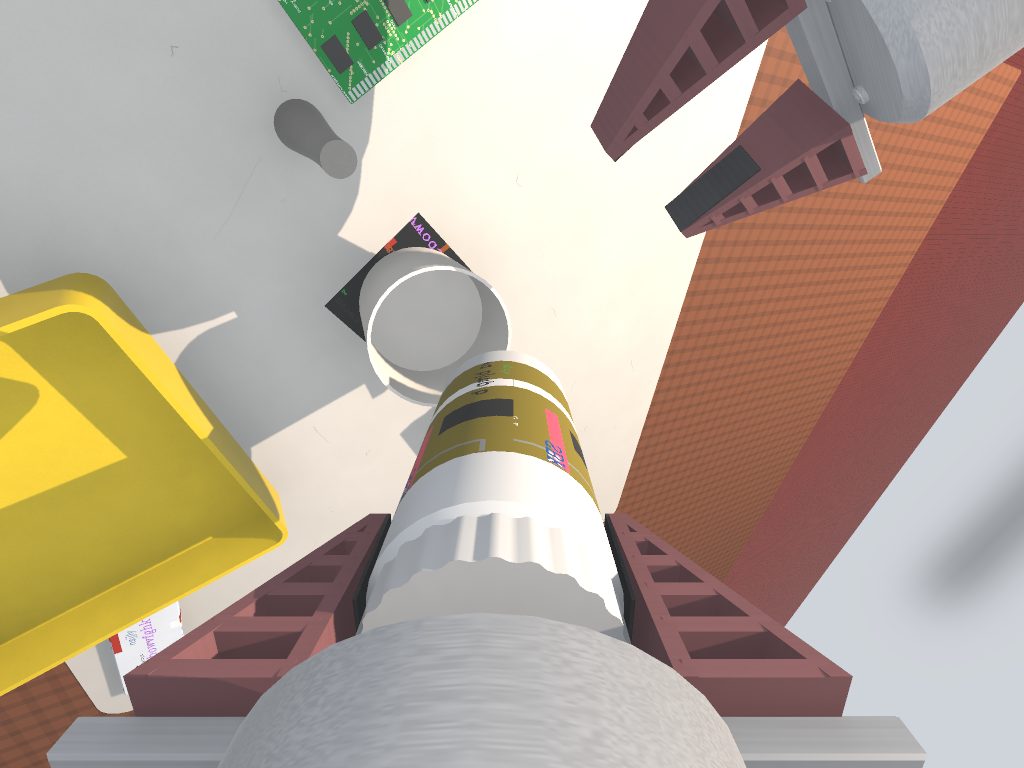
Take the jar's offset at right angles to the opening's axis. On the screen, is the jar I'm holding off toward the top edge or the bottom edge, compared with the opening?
bottom
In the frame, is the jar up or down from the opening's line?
It's down from the line in the frame.
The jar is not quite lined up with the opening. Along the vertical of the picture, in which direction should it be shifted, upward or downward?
Upward
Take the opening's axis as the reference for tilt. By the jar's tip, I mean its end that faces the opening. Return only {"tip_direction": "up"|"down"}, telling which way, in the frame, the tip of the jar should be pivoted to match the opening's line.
{"tip_direction": "up"}
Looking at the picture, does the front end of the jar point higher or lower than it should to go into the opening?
lower
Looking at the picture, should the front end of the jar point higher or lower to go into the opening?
higher
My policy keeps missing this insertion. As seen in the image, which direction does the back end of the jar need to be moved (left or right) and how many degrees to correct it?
Right, 18 degrees
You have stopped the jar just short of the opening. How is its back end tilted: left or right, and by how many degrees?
Left, 18°
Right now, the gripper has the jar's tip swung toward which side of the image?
Right
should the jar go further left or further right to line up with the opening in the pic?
further left
